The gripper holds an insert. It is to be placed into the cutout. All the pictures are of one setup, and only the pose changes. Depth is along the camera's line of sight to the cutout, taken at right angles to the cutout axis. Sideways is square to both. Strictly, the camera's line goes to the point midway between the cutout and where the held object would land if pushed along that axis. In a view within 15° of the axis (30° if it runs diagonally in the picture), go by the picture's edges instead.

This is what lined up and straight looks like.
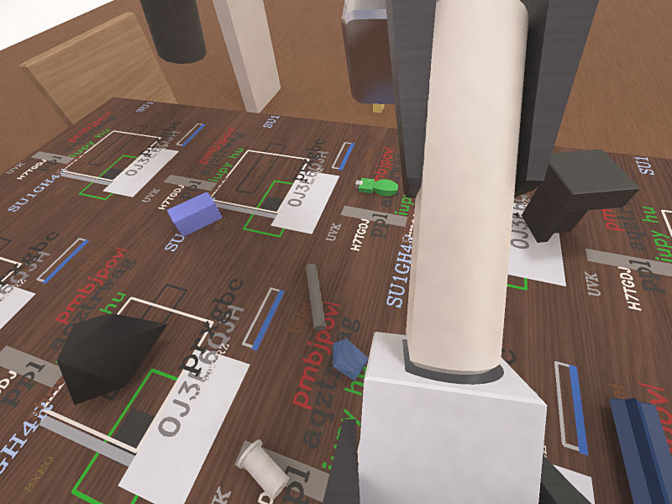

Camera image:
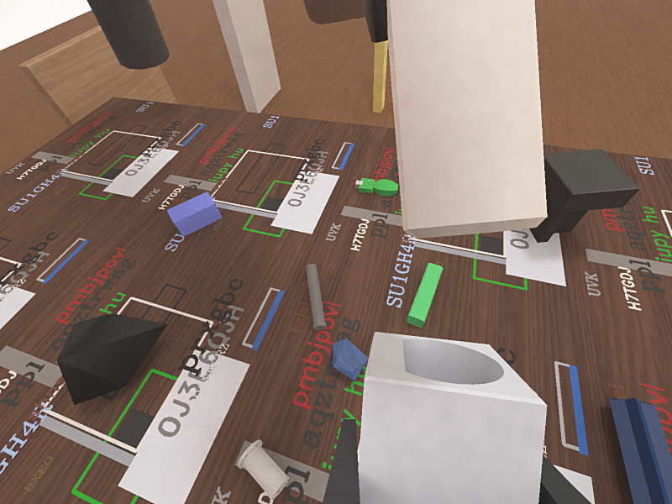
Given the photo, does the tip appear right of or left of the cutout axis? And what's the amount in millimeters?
right, 1 mm

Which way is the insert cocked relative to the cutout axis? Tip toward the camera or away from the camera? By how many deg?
away, 4 deg

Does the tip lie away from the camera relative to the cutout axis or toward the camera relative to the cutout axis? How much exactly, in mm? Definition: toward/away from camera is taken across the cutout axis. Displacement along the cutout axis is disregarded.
toward, 17 mm

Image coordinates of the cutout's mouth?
[438, 357]

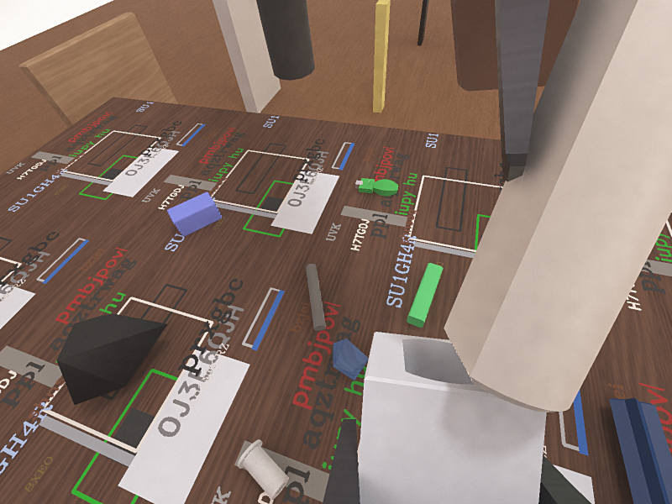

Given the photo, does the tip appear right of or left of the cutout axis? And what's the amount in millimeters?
right, 7 mm

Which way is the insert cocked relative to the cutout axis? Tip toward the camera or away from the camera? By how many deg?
away, 1 deg

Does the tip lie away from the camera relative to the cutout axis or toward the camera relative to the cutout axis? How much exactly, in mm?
toward, 8 mm

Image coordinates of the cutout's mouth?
[438, 357]

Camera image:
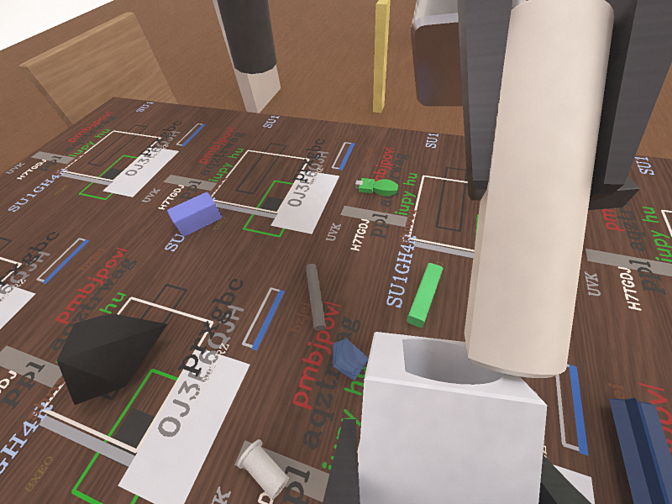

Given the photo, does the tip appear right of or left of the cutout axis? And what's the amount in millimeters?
right, 9 mm

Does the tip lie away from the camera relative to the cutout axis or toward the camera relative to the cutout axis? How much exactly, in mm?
away, 4 mm

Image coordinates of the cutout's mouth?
[438, 357]

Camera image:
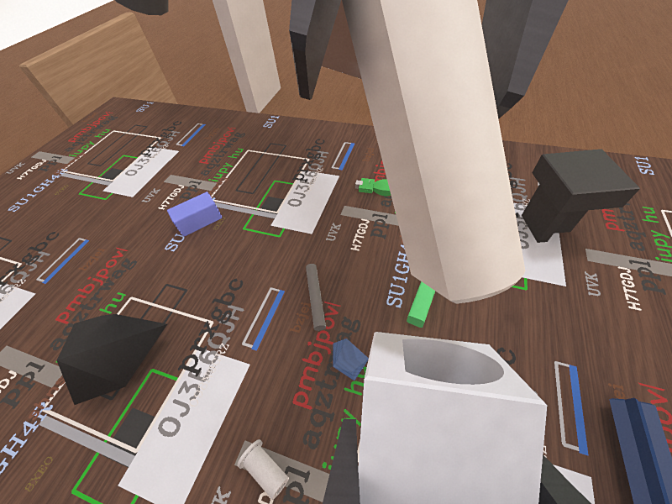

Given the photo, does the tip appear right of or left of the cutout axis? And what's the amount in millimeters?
right, 2 mm

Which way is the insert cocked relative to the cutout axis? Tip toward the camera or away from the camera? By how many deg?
away, 16 deg

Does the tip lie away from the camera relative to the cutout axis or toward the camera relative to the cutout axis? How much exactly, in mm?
toward, 2 mm

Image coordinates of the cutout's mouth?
[438, 357]

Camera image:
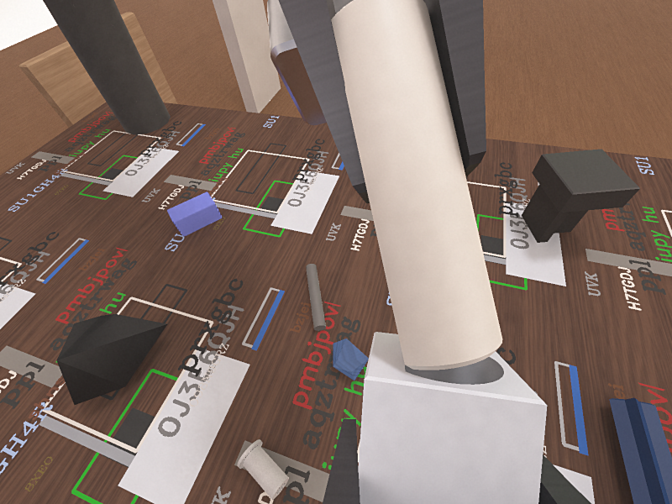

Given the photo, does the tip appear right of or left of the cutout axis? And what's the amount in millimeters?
0 mm

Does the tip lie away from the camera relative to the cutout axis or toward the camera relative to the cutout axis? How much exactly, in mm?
toward, 2 mm

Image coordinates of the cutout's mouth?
[438, 357]
